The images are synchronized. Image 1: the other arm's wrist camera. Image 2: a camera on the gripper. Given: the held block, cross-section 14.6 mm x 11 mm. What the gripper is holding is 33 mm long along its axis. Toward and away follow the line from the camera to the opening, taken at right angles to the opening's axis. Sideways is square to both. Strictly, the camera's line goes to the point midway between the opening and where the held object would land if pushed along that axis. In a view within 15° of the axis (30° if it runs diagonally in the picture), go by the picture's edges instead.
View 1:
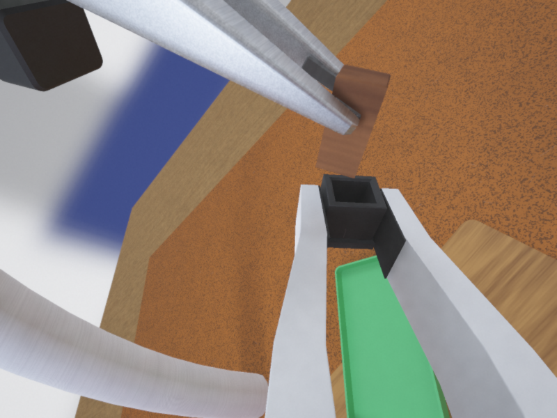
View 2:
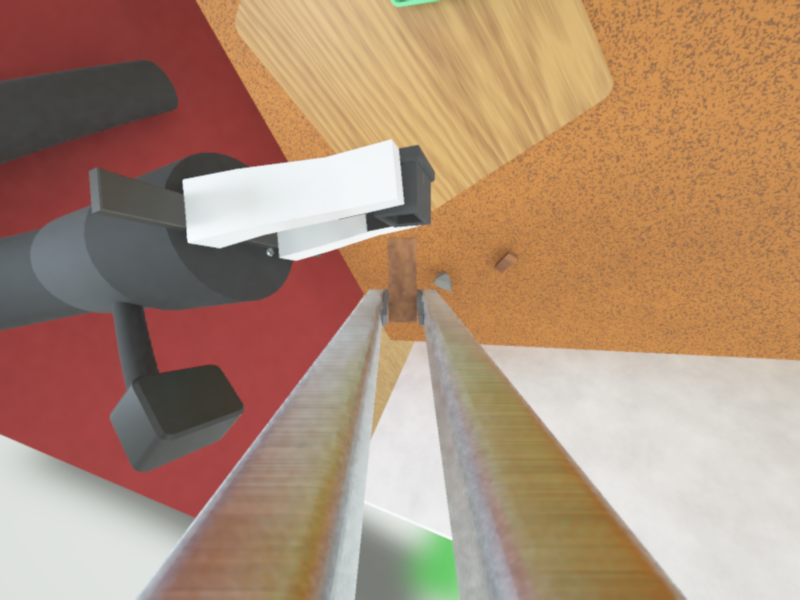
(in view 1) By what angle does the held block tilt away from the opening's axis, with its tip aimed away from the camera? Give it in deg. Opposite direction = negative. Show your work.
If it were straight, the held block would be seen about 54° from end-on
It's seen about 55° from end-on
Its back end leans 55 - 54 = 1° away from the camera, so its tip points toward the camera
So: -1
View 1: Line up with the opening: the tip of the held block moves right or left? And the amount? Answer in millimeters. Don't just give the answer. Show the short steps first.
Tip at (337, 165), opening at (353, 189)
Gap along the axis ≈ 10.2 mm
Pushed straight in, it lands at (332, 185)
Its miss has a component of 21.9 px left
Scale that way ≈ 2.54 px/mm
Offset = 21.9 / 2.54 = 8.6 mm
So: Right, 8.6 mm
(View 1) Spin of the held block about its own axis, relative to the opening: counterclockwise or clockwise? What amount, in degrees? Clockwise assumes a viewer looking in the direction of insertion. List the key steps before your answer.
Across its tip, its midline runs from (320, 160) to (355, 170)
Matched to the opening, that would run from (319, 163) to (355, 166)
So it's rolled about 21° clockwise
So: Clockwise, 21°
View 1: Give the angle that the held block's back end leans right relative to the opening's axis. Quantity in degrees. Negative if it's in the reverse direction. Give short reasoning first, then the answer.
Tip at (337, 165)
30 mm back along its center line: (361, 85)
If it were straight, that would be at (359, 84)
The difference has a component of 2.3 px right
At about 3.4 px/mm, that's 2.3 / 3.4 = 0.7 mm
Its back end leans asin(0.7 / 30) = 1° that way, so its tip points left
So: +1
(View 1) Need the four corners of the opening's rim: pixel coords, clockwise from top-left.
(331, 178), (370, 180), (377, 201), (336, 200)
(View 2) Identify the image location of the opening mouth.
(404, 220)
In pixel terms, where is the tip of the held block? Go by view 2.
(401, 240)
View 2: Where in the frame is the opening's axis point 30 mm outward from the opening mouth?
(404, 289)
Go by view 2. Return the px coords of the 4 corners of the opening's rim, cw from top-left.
(383, 217), (411, 214), (423, 223), (397, 226)
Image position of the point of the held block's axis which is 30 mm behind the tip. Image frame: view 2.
(402, 313)
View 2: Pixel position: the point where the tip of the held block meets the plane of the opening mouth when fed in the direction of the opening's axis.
(401, 215)
